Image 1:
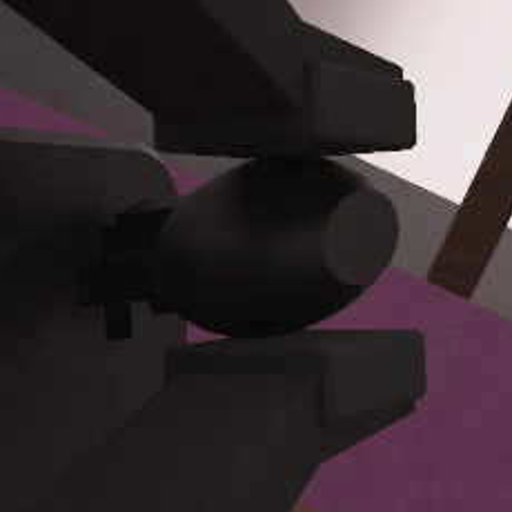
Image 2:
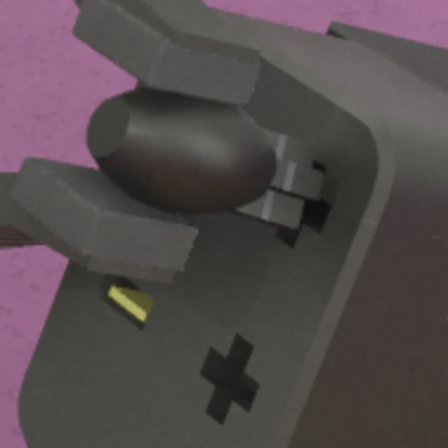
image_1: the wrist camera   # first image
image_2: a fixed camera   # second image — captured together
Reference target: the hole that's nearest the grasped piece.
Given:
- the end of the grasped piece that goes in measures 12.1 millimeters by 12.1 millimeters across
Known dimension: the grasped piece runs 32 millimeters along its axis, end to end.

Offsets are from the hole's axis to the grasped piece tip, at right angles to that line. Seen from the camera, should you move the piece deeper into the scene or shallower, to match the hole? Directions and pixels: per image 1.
Shallower

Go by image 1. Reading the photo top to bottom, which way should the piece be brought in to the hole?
Toward the bottom

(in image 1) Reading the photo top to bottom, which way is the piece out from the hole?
Toward the top

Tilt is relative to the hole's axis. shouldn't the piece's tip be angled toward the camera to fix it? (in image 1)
yes

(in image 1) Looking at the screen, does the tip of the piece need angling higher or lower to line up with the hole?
Higher

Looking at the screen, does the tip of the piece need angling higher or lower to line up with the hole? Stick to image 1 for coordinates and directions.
Higher

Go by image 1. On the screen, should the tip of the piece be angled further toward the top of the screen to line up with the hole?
Yes

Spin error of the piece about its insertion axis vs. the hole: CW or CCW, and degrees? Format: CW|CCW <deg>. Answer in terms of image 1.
CCW 22

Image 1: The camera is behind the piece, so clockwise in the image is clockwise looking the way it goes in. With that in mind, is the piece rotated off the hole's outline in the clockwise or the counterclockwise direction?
It's rotated off in the counterclockwise direction.

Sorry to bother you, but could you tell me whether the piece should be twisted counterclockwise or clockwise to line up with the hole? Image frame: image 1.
Clockwise

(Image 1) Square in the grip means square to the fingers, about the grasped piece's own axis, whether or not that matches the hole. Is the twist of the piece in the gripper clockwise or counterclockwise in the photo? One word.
counterclockwise
